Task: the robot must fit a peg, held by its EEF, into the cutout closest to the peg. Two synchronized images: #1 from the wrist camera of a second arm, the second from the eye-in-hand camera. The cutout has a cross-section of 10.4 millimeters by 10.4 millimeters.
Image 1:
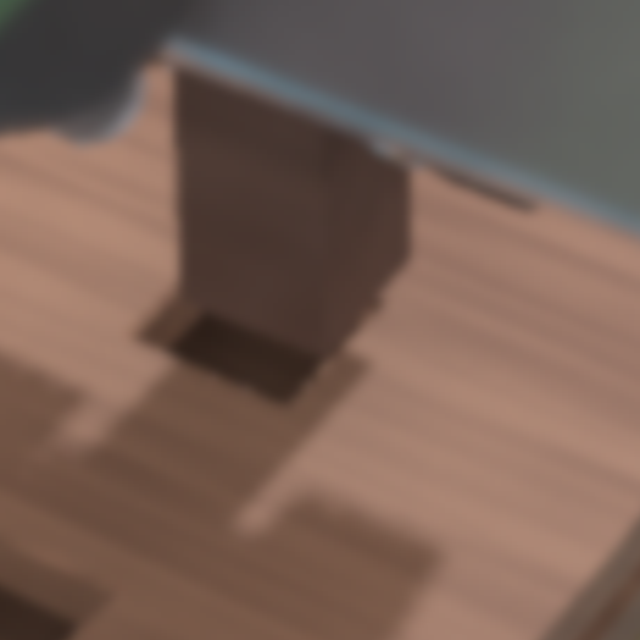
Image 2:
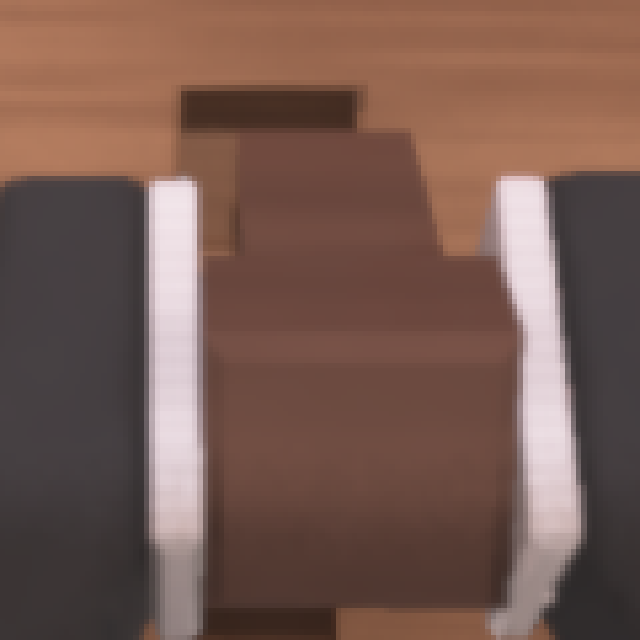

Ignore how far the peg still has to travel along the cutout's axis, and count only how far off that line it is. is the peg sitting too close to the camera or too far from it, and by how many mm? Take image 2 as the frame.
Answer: too far from the camera, 1.2 mm
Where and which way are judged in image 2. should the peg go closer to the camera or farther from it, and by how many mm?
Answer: closer to the camera, 1.2 mm
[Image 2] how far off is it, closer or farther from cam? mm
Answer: farther, 1.2 mm
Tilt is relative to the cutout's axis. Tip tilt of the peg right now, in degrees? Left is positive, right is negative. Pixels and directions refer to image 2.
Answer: -2°
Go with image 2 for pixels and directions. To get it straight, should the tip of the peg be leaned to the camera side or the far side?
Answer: Lean it 2° to the far side.
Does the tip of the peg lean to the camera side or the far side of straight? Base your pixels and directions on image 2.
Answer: It leans to the camera side, by 2°.
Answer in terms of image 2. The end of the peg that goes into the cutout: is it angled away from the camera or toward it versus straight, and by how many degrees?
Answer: Toward the camera, 2°
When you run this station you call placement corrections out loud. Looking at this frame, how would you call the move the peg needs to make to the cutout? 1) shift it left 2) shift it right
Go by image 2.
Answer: 1
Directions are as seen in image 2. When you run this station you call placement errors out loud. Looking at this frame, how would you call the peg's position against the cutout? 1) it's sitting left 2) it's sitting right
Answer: 2
